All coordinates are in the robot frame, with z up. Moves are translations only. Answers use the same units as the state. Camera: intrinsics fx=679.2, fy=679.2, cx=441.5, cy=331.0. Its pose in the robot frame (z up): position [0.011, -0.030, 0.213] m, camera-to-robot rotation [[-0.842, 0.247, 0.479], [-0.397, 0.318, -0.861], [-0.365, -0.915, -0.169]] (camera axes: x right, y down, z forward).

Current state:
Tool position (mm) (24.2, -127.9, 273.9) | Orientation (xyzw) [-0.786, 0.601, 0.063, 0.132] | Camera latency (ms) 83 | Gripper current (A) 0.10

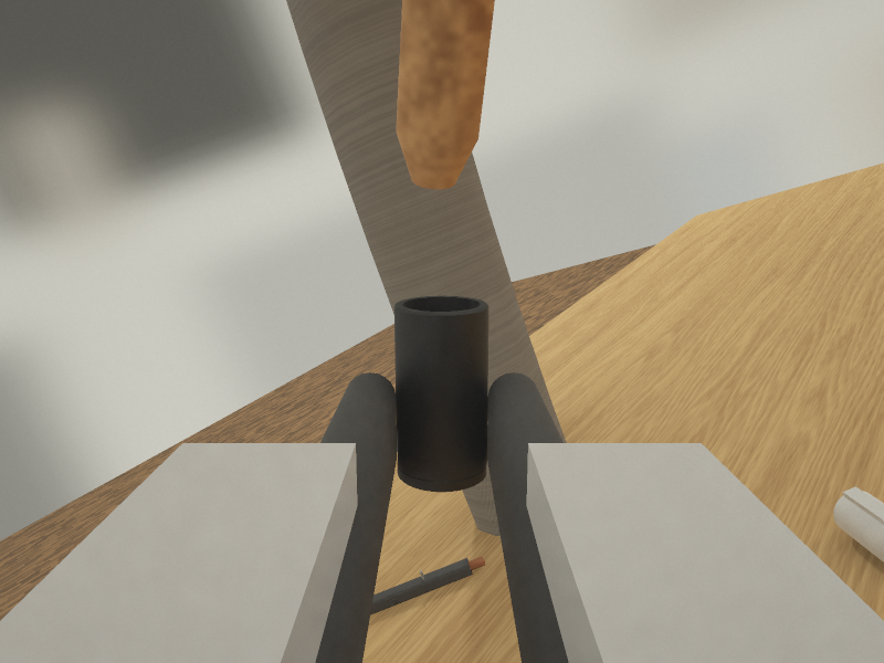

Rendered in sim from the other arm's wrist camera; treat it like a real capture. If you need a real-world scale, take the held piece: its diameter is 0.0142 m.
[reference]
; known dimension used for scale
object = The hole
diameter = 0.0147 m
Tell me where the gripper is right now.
(24.2, -127.9, 273.9)

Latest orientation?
[-0.786, 0.601, 0.063, 0.132]

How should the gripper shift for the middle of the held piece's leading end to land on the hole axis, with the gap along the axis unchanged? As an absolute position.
(24.2, -131.0, 273.5)
